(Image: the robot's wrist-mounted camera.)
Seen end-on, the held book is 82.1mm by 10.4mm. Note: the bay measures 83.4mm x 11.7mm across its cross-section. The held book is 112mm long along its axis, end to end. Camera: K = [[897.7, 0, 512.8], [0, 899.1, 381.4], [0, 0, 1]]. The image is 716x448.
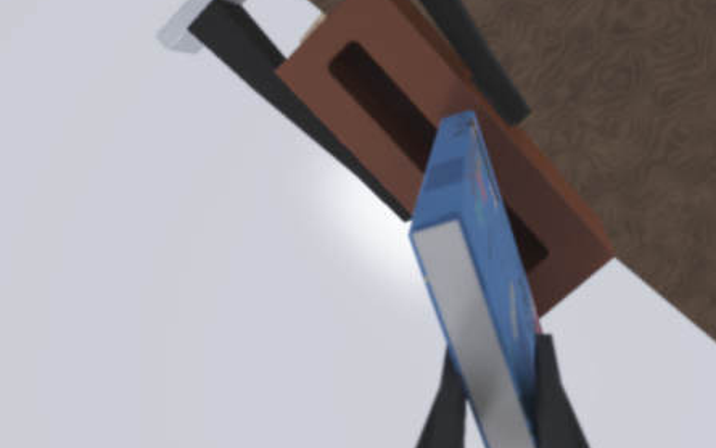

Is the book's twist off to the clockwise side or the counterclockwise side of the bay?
clockwise
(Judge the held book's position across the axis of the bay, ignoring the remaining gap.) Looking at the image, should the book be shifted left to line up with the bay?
Yes
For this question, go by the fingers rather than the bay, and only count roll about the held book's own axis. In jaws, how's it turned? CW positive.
-16.2°
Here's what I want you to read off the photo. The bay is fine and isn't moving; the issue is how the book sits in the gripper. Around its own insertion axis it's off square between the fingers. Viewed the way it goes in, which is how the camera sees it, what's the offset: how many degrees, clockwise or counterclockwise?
16.2 degrees counterclockwise
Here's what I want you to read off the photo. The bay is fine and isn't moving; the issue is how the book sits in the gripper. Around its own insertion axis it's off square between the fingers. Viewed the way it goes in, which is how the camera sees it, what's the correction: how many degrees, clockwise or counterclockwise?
16.2 degrees clockwise
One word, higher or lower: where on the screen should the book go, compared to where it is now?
higher
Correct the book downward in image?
No
